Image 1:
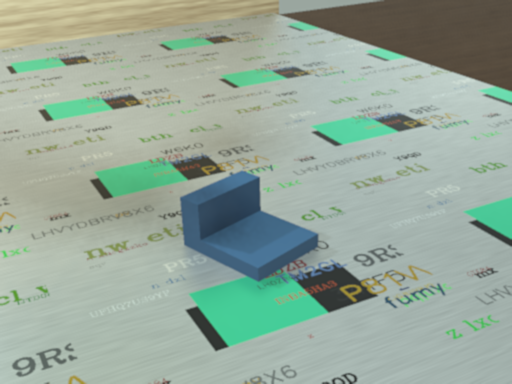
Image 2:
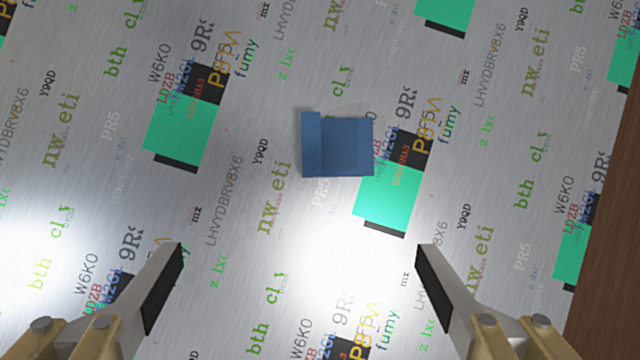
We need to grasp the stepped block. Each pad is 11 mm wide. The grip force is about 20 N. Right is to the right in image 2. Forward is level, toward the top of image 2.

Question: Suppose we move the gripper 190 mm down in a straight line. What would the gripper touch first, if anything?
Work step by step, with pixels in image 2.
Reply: Path of the gripper's tip: (301, 254) to (301, 219)
Height above the table: 217 mm to 27 mm
Nothing is in the way.
Answer: Nothing
